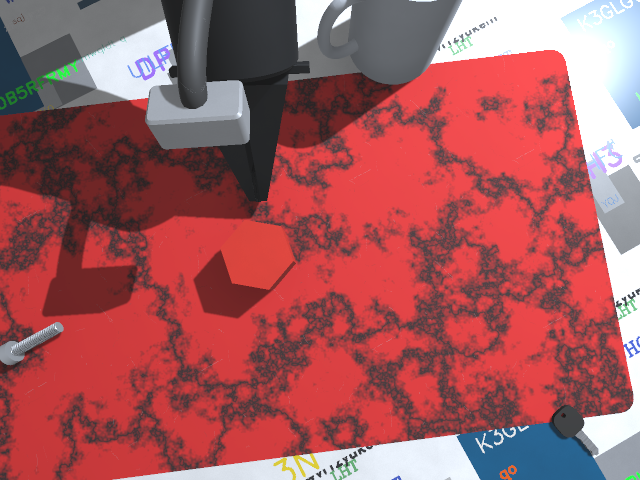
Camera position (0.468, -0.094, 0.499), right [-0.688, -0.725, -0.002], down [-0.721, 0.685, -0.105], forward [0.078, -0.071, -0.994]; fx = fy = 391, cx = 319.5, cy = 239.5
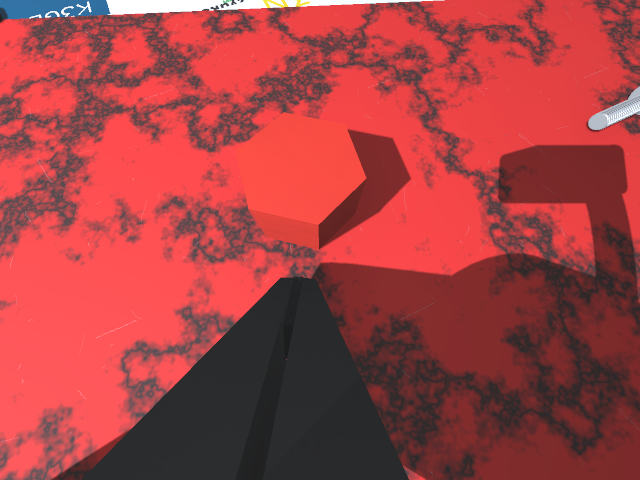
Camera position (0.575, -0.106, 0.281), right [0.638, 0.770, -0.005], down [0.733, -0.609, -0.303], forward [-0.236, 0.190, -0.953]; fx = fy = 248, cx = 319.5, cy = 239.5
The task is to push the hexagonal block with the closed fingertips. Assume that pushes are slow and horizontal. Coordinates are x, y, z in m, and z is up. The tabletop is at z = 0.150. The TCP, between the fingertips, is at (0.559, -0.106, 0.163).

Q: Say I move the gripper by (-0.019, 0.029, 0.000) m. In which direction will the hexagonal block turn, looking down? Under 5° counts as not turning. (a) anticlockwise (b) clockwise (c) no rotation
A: a
